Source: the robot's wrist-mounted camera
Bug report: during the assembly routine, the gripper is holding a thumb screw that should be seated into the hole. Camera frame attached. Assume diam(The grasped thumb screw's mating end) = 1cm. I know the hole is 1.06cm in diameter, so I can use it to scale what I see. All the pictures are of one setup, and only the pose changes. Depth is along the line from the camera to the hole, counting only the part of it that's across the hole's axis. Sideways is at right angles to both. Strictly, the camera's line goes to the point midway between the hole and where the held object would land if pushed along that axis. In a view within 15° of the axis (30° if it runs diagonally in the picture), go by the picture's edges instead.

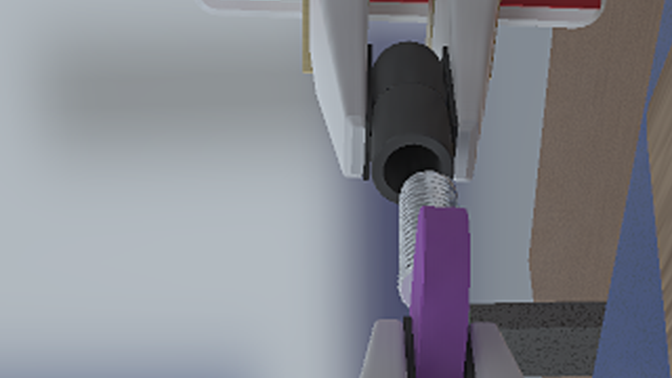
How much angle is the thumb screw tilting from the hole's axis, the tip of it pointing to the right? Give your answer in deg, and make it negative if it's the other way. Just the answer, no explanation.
+1.3
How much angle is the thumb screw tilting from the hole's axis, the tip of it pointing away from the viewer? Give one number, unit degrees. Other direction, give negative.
+0.2
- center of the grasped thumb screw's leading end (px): (428, 195)
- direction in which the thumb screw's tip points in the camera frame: [0.06, -0.61, 0.79]

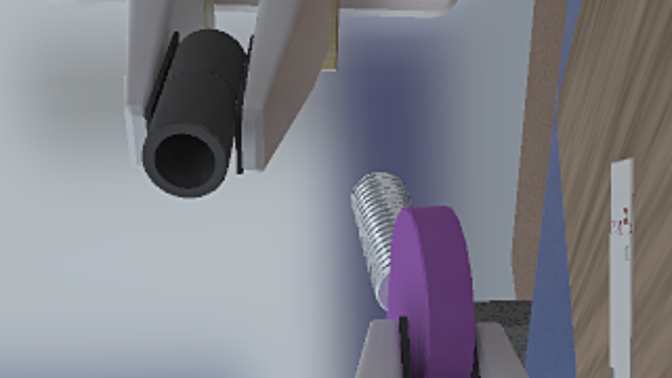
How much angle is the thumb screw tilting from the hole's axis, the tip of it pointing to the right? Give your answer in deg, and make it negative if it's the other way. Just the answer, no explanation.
-7.9
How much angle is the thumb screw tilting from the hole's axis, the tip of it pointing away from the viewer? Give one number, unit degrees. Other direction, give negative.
+1.2
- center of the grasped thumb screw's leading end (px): (379, 196)
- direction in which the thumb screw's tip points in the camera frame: [-0.12, -0.61, 0.78]

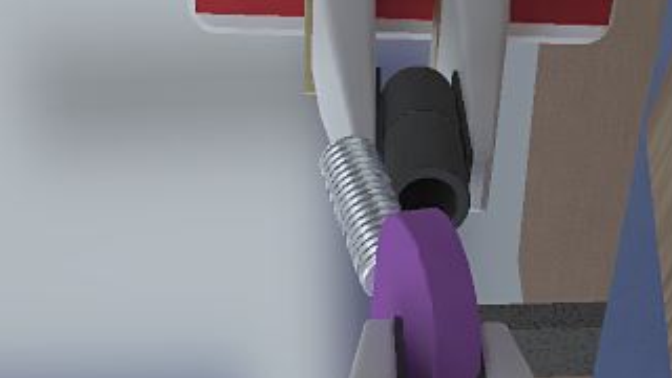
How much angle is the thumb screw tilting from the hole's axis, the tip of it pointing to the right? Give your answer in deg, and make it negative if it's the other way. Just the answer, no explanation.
-13.7
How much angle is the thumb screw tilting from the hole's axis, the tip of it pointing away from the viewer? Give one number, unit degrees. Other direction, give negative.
-12.1
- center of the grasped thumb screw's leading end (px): (347, 158)
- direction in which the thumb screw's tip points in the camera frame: [-0.23, -0.73, 0.64]

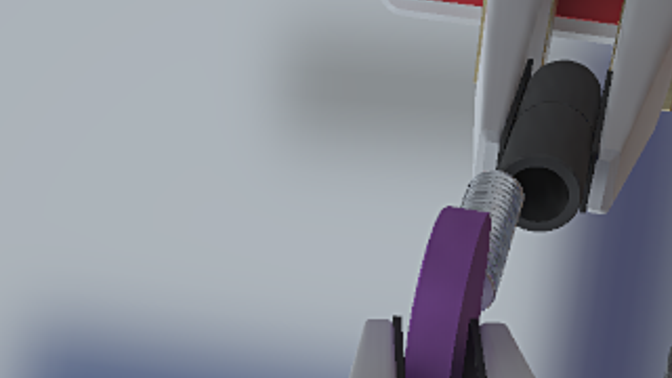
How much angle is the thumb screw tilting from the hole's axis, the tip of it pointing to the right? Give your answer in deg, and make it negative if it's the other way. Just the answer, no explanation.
+0.3
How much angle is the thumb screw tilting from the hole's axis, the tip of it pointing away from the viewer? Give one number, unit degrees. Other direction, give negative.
-2.0
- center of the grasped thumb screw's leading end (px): (495, 194)
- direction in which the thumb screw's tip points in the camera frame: [0.29, -0.61, 0.74]

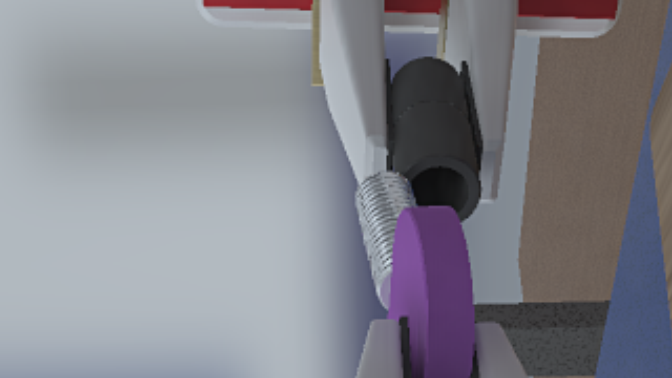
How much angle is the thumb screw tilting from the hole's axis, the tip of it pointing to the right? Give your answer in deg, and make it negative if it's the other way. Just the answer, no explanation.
-7.1
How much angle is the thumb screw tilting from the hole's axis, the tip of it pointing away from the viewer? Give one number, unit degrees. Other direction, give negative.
-1.0
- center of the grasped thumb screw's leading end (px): (383, 195)
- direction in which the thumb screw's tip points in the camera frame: [-0.10, -0.61, 0.78]

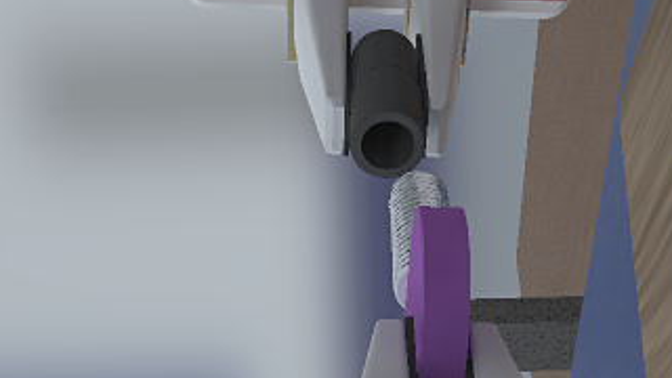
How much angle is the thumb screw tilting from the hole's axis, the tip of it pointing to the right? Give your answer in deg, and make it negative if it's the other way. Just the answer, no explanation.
0.0
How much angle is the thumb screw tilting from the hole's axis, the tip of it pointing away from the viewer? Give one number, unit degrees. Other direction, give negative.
0.0
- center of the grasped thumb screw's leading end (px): (418, 195)
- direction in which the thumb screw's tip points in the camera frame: [0.02, -0.62, 0.79]

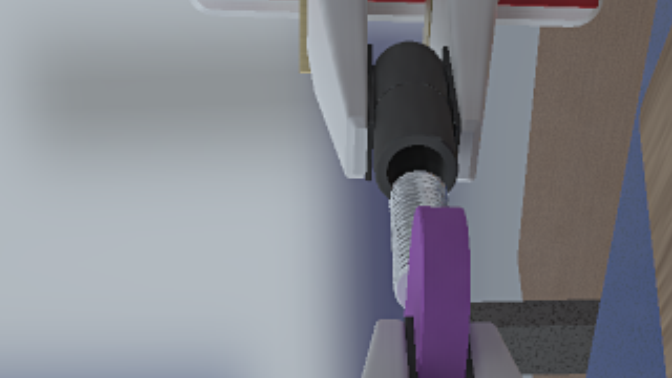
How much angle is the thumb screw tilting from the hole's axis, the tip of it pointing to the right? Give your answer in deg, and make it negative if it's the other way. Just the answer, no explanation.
0.0
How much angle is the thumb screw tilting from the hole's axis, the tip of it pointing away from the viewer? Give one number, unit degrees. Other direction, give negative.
0.0
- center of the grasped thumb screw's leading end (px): (418, 195)
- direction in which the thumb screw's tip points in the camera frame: [0.02, -0.62, 0.79]

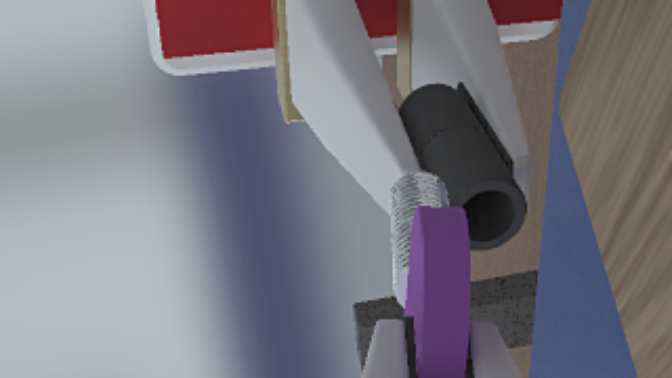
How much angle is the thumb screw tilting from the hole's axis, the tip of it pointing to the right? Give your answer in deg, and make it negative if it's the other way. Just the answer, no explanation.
+9.7
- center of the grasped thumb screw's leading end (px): (418, 195)
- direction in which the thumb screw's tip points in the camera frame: [0.02, -0.62, 0.79]
